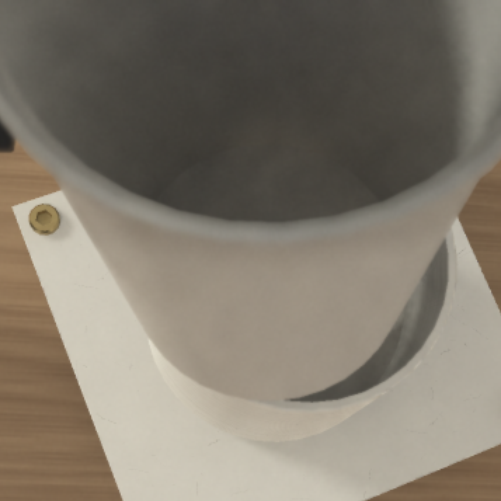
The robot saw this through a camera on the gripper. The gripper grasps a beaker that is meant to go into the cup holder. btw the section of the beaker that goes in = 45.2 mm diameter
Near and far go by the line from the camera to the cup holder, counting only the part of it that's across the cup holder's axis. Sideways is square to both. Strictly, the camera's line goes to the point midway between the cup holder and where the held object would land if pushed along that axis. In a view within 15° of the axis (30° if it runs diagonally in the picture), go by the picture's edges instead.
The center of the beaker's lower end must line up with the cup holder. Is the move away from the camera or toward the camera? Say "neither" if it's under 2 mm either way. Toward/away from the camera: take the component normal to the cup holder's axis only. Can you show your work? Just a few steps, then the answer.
Bottom at [267, 266], cup holder at [305, 255]
Gap along the axis ≈ 7.2 mm
Pushed straight in, it lands at [262, 278]
Its miss has a component of 39.2 px toward the camera
Scale that way ≈ 5.54 px/mm
Offset = 39.2 / 5.54 = 7.1 mm
Answer: away

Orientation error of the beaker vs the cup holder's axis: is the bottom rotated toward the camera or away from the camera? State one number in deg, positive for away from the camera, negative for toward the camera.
-1

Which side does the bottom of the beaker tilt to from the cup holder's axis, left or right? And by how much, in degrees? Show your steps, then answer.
Bottom at [267, 266]
50 mm back along its center line: [267, 107]
If it were straight, that would be at [322, 139]
The difference has a component of 63.4 px left
At about 8.82 px/mm, that's 63.4 / 8.82 = 7.2 mm
Its top leans asin(7.2 / 50) = 8° that way, so its bottom points right
Answer: right, 8 deg

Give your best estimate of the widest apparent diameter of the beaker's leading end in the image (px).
276 px

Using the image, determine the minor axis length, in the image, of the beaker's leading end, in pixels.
257 px

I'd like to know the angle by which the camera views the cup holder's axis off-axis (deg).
20 deg

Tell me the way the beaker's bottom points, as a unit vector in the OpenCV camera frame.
[0.00, 0.27, 0.96]

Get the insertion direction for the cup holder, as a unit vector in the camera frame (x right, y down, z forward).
[-0.12, 0.20, 0.97]
